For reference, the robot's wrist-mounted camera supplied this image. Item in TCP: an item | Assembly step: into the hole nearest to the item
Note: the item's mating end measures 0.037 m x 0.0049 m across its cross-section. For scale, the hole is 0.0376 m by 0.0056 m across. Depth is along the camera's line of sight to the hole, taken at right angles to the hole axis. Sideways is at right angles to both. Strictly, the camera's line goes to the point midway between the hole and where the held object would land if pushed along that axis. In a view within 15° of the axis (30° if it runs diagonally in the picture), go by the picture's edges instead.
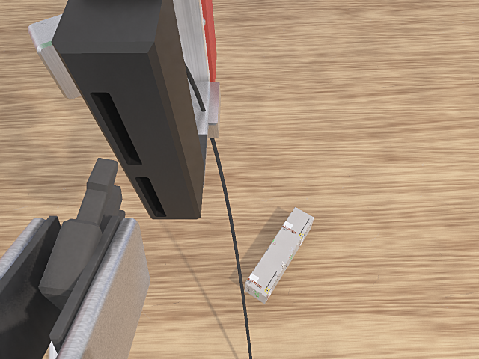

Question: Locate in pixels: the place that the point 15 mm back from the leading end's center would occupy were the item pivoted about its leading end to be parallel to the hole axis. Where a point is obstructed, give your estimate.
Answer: (103, 240)
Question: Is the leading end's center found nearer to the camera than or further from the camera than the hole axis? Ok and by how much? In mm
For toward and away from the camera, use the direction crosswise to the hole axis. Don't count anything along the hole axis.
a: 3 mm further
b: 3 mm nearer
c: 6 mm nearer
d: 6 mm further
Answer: b
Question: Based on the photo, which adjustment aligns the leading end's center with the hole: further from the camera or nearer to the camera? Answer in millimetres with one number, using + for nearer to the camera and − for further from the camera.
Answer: -3
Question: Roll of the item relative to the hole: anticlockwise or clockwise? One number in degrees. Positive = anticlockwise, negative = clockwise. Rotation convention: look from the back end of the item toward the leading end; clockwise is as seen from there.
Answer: -13
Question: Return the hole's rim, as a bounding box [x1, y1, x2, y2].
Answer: [89, 92, 142, 164]
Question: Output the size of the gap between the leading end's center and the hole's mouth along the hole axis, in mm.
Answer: 22 mm
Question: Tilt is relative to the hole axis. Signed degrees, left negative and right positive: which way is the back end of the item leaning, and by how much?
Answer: -5°
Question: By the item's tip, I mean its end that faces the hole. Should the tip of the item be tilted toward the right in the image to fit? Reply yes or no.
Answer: no
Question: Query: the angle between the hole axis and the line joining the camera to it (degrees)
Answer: 55 deg
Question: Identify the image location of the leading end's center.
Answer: (113, 190)
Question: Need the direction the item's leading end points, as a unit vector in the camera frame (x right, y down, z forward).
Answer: [0.08, -0.85, 0.52]
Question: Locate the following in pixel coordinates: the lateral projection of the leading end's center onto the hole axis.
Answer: (106, 193)
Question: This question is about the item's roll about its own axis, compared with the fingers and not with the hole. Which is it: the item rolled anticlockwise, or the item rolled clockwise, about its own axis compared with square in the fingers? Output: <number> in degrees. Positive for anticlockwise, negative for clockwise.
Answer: -13
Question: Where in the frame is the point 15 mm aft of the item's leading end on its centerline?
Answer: (98, 239)
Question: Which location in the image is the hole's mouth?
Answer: (119, 133)
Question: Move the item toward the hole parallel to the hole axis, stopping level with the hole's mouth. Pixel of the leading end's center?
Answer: (126, 129)
